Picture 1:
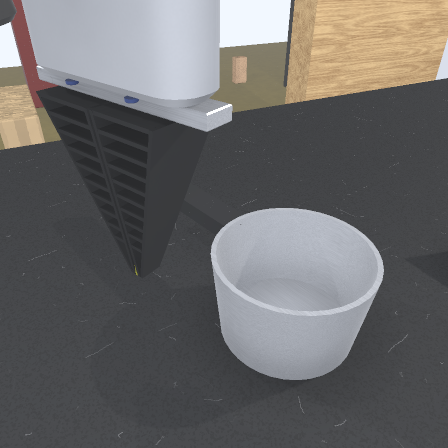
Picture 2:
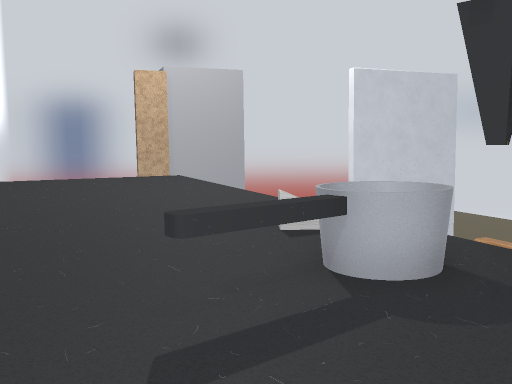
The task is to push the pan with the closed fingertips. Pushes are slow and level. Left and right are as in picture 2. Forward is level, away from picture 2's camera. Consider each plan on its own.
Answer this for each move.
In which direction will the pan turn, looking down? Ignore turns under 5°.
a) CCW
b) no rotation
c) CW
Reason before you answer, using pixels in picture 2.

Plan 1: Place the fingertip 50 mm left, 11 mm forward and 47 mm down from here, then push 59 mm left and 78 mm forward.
Center of mass: [373, 232]
Path: [414, 214] to [314, 202]
Looking along the push, its line passes 36 mm left of the center of mass.
Pushing on the left turns it clockwise.
Answer: c

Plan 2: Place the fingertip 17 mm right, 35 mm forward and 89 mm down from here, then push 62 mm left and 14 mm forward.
Center of mass: [373, 232]
Path: [492, 265] to [402, 261]
Looking along the push, its line passes 31 mm left of the center of mass.
Pushing on the left turns it clockwise.
Answer: c

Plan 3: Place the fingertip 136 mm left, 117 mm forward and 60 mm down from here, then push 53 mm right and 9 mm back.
Center of mass: [373, 232]
Path: [281, 213] to [341, 214]
Looking along the push, its line passes 19 mm left of the center of mass.
Pushing on the left turns it clockwise.
Answer: c
